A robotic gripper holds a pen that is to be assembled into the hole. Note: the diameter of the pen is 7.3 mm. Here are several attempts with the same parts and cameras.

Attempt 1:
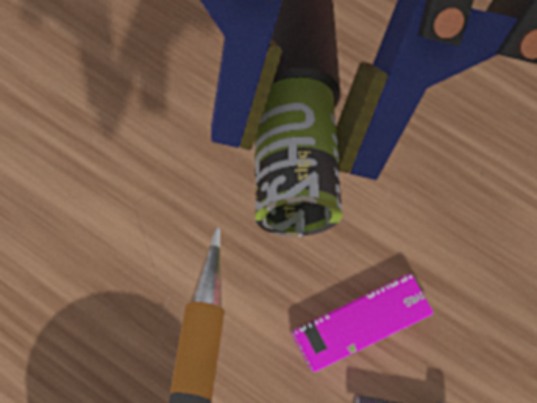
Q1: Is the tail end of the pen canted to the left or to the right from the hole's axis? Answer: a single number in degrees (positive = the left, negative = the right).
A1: 6.9

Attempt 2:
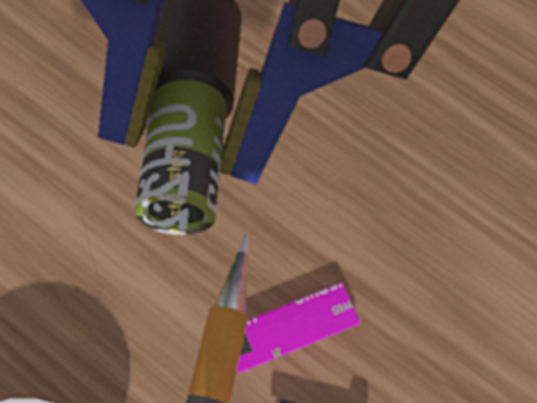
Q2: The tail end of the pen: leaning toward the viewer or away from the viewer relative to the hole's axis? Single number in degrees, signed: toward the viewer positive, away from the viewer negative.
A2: 0.6
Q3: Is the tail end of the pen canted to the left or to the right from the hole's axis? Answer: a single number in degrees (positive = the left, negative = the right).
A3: 7.8

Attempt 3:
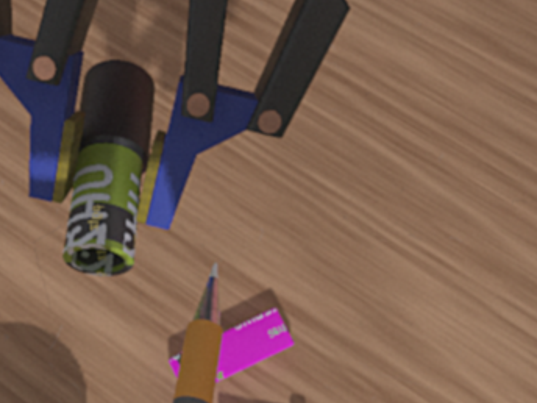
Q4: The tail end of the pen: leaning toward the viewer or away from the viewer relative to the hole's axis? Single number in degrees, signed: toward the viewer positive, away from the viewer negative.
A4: 10.0
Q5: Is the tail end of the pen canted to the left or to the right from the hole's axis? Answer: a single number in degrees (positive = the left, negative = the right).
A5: 7.7

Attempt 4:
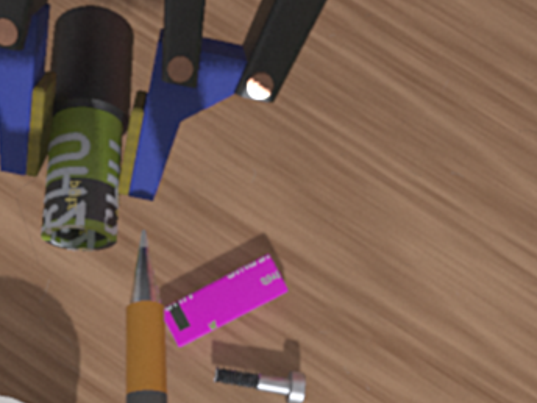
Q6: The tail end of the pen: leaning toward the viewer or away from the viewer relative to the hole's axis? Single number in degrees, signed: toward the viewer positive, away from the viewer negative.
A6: 9.2
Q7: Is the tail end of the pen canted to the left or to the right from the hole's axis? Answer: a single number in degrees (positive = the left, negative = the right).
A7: -2.3

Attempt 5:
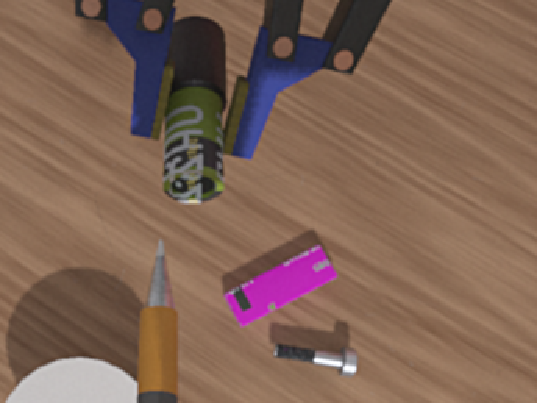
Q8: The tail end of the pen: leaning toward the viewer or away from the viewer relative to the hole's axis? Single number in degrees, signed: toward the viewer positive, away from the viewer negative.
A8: 5.3
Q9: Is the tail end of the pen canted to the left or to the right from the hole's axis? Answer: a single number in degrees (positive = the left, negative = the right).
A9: -0.5

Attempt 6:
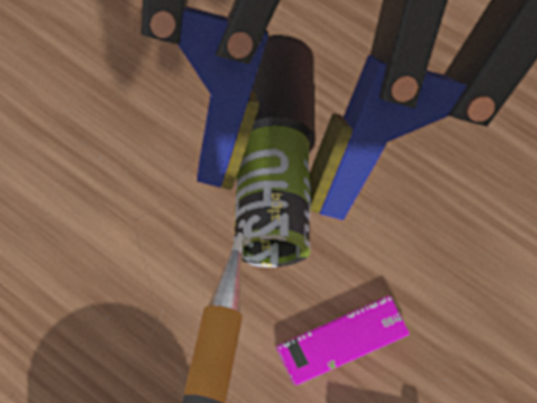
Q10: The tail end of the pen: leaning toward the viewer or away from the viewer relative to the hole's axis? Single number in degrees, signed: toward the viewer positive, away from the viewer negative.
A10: 1.7
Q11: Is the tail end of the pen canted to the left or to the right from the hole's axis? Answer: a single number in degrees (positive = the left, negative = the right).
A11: 8.5

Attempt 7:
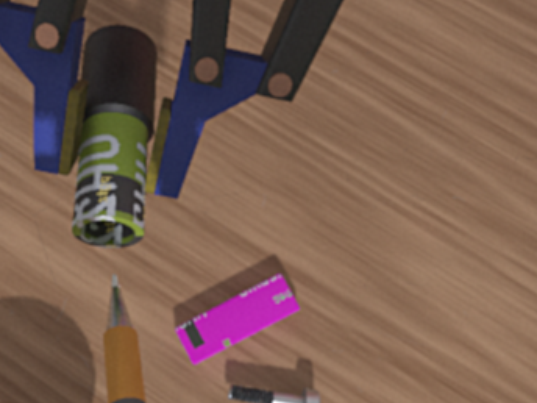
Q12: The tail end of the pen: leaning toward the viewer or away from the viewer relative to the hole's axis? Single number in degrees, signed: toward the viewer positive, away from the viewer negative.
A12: 19.0
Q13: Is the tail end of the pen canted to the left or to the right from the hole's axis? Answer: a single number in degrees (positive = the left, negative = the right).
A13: -6.8

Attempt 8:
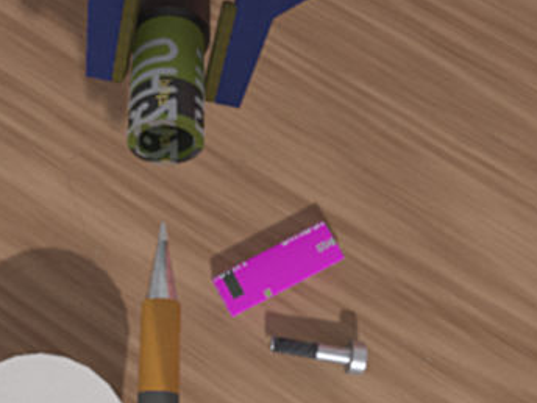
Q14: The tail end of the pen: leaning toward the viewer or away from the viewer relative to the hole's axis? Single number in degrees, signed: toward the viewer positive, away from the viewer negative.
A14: 0.0
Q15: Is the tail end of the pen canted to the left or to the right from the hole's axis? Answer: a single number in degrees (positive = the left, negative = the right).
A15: 0.0
